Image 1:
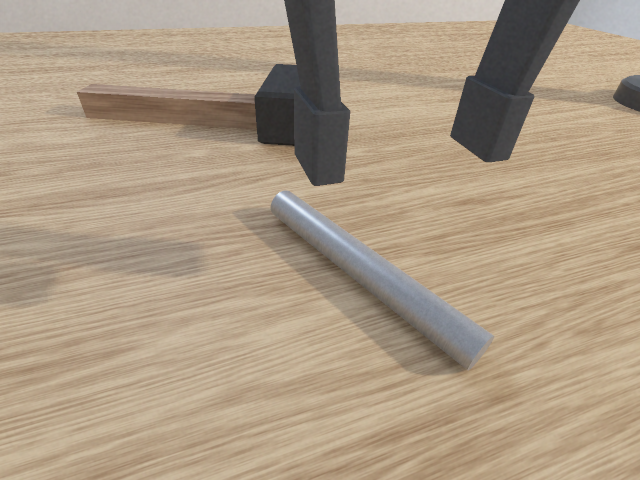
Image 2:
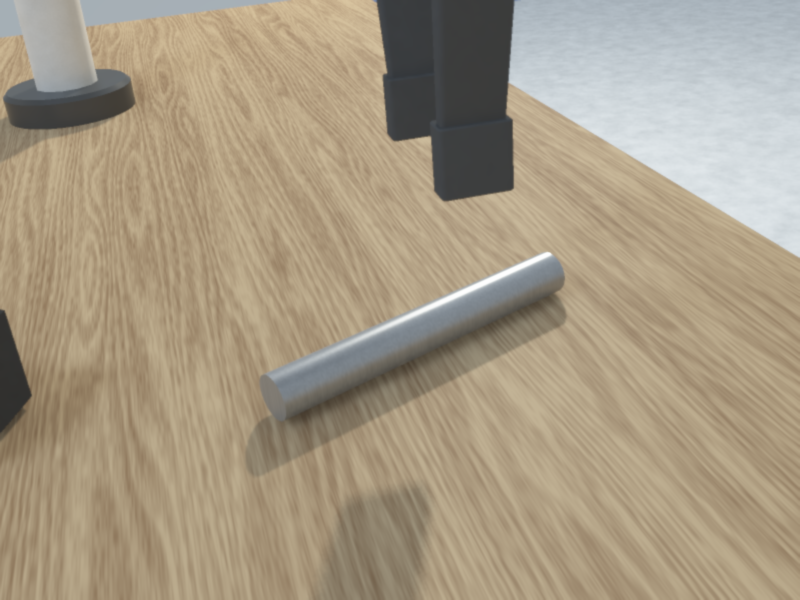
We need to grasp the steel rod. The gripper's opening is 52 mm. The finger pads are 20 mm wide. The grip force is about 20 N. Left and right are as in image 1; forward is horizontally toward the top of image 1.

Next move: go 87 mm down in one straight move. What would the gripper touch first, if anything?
The table
